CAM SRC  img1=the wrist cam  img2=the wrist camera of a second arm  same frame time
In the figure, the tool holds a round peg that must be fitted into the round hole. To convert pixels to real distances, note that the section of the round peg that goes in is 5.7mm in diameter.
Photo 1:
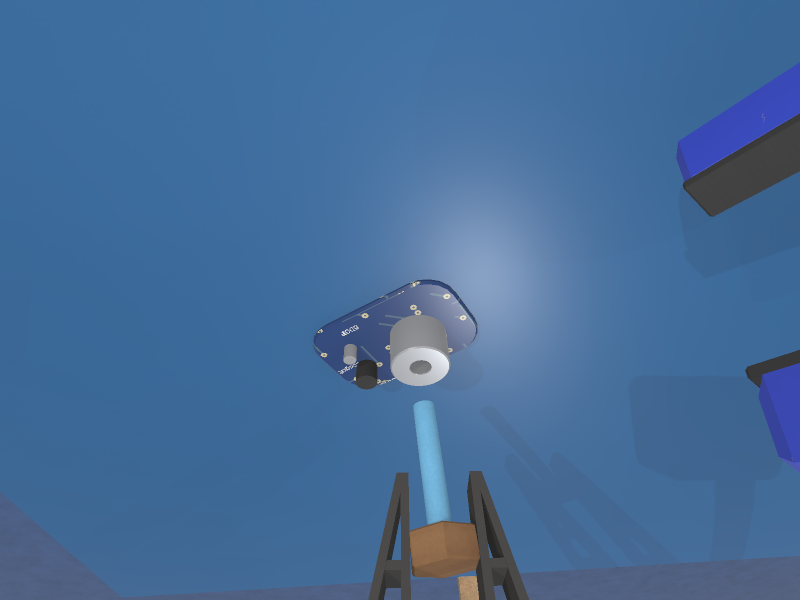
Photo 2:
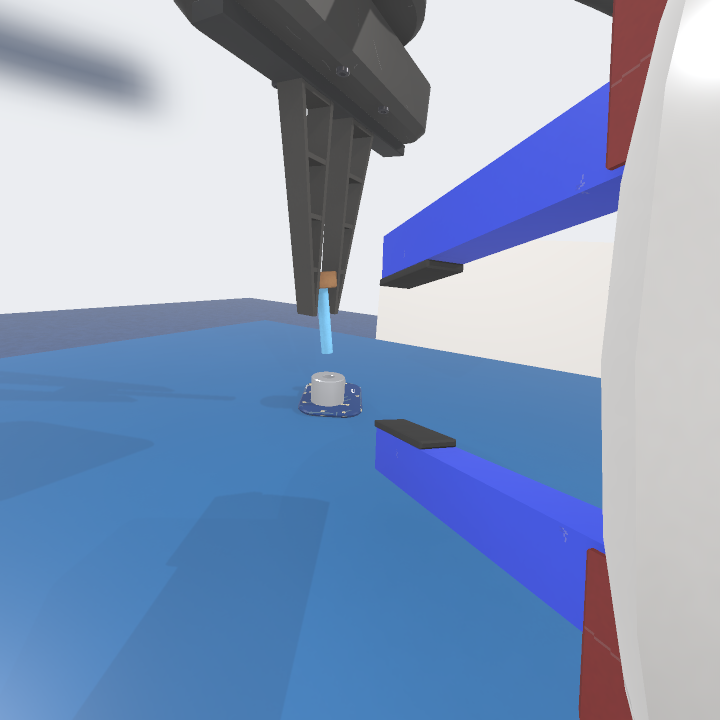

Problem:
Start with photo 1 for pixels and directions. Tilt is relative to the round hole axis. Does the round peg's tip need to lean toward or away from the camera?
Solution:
It needs to lean away from the camera.

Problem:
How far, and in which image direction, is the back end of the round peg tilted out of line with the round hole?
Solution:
3° to the right

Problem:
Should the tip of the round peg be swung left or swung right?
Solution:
It should be swung right.

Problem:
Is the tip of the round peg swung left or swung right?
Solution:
It's swung left.

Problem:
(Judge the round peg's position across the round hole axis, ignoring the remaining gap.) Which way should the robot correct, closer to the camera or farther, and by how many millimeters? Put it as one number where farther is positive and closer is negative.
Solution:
-1 mm

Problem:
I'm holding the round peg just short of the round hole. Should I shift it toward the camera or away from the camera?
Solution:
I should shift it toward the camera.
